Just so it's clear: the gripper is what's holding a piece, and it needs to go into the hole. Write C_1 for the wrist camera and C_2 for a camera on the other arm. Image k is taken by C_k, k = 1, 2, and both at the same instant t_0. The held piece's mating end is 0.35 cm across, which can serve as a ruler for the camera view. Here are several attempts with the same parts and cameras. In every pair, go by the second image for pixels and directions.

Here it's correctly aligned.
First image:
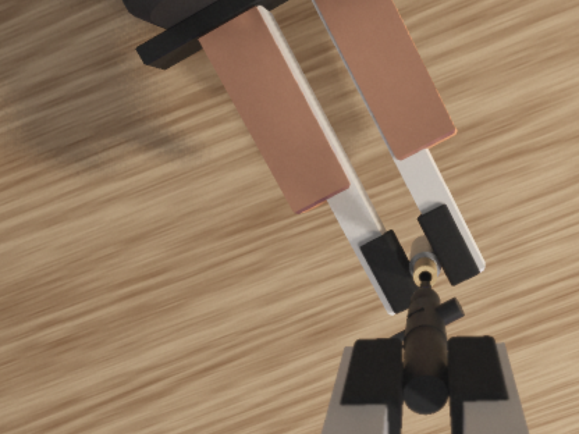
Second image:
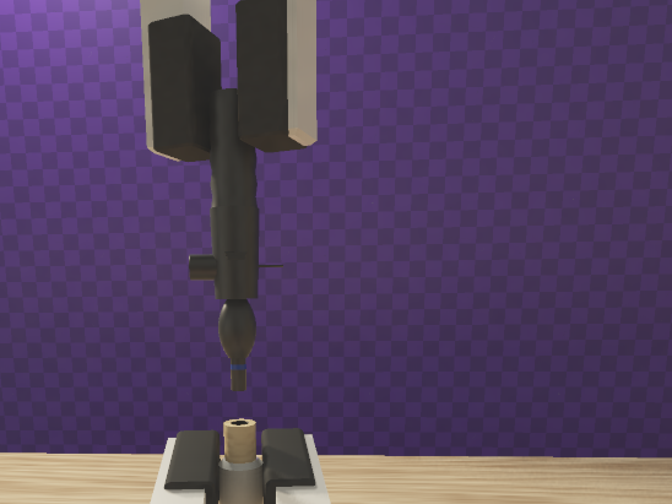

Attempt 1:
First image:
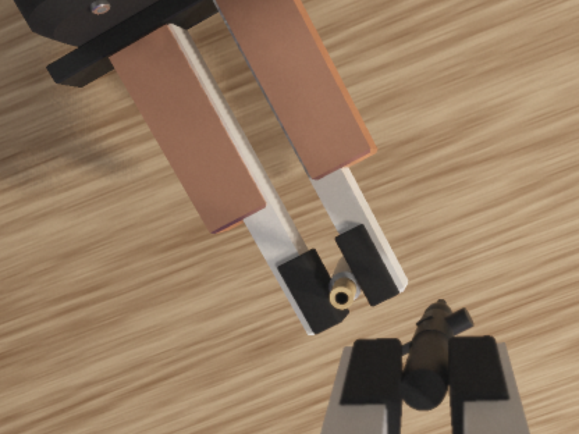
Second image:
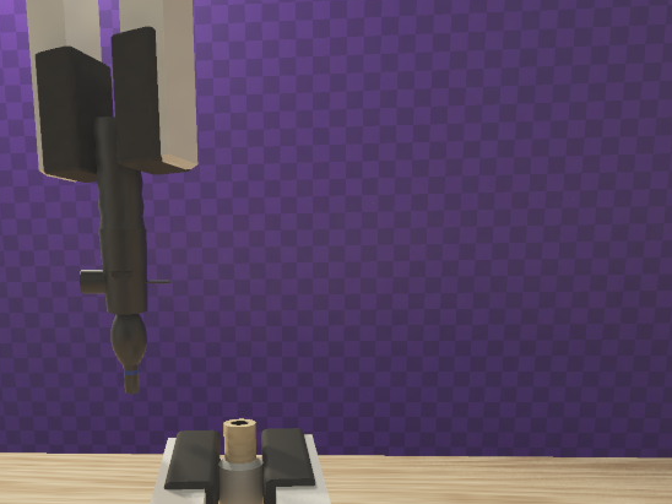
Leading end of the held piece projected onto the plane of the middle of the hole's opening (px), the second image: (133, 411)
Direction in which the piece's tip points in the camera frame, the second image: [-0.02, 0.96, 0.29]

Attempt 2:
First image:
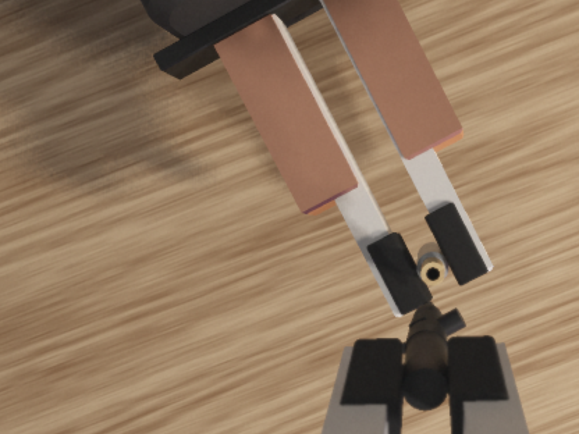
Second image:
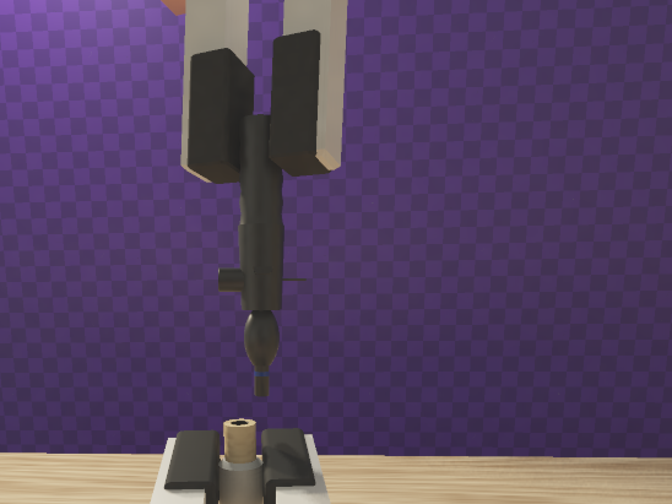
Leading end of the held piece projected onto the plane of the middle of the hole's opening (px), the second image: (262, 414)
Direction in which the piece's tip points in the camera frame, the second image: [0.00, 0.99, 0.16]

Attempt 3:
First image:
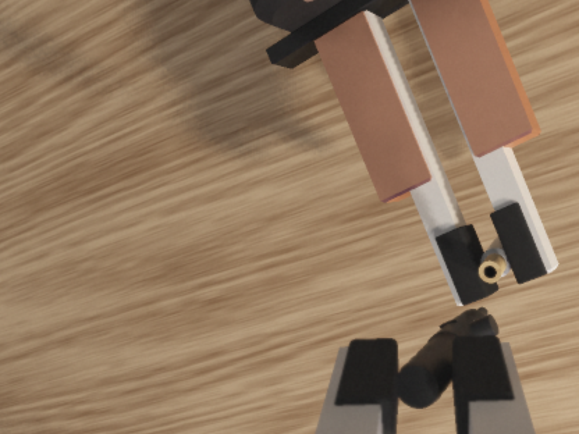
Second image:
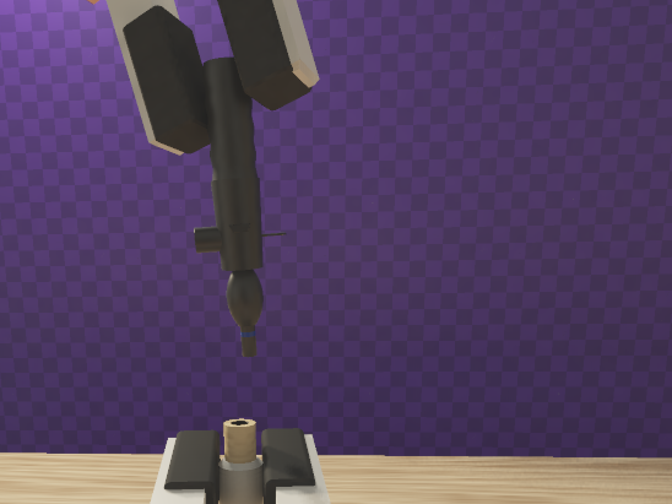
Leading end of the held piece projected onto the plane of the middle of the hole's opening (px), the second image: (251, 414)
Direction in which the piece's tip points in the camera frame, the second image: [0.07, 0.96, 0.28]
